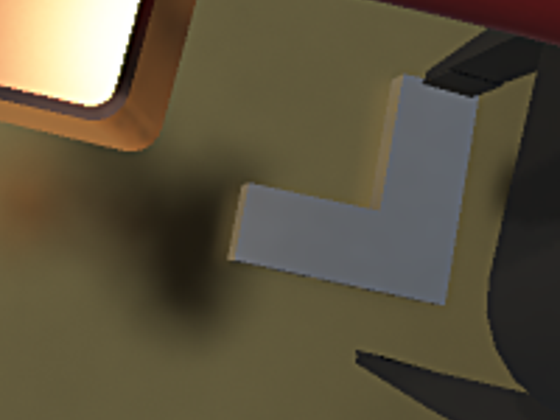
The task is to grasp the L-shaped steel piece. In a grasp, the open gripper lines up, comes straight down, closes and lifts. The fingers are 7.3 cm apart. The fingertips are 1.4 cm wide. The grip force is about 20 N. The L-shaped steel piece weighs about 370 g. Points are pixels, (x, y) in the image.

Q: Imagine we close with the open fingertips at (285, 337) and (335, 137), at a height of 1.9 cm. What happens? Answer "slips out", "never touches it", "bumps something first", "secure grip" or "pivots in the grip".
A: never touches it
